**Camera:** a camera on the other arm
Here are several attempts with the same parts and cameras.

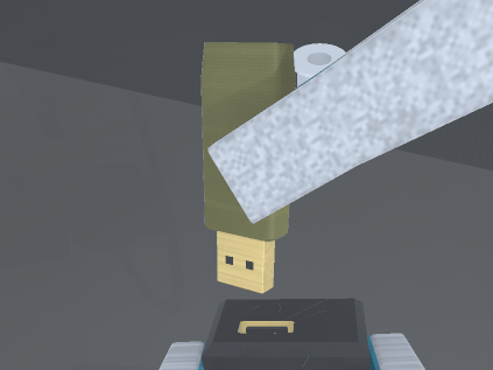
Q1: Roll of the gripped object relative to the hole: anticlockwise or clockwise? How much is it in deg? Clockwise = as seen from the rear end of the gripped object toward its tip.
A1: 27 degrees clockwise
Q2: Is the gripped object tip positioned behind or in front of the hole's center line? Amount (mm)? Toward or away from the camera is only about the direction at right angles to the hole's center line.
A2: 0.8 mm behind
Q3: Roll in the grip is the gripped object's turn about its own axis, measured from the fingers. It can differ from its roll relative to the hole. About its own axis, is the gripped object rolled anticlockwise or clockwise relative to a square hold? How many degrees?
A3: 27 degrees clockwise
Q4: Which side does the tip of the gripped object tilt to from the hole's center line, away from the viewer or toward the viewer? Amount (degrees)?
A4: 4 degrees toward
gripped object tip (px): (245, 284)
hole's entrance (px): (266, 326)

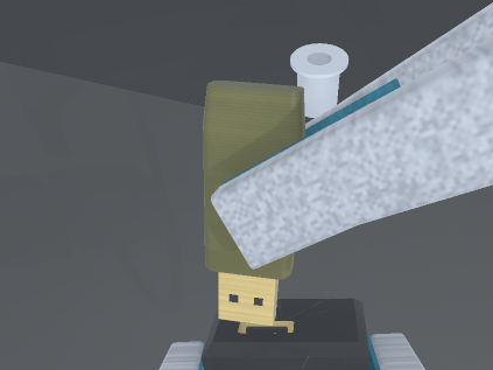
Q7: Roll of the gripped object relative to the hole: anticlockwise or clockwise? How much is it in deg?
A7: 5 degrees clockwise
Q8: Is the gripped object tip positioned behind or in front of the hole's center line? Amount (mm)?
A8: 3.6 mm in front
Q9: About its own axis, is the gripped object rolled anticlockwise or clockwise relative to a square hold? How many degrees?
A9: 0 degrees
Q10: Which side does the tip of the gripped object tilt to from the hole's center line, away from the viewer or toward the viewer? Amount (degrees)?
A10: 1 degree away
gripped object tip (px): (247, 318)
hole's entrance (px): (266, 326)

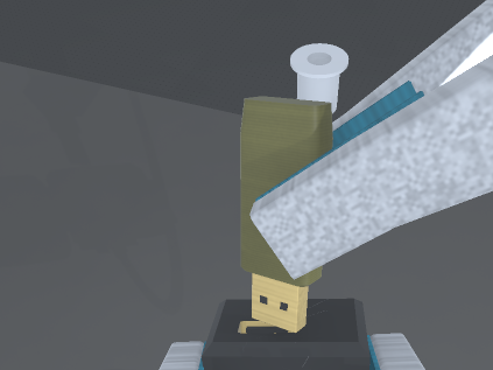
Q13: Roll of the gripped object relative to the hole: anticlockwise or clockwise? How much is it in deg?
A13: 29 degrees clockwise
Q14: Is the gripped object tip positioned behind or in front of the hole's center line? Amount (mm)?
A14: 0.4 mm in front
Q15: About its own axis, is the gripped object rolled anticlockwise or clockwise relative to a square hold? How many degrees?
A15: 29 degrees clockwise
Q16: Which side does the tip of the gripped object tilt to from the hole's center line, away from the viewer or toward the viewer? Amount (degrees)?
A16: 2 degrees toward
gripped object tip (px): (278, 322)
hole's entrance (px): (266, 326)
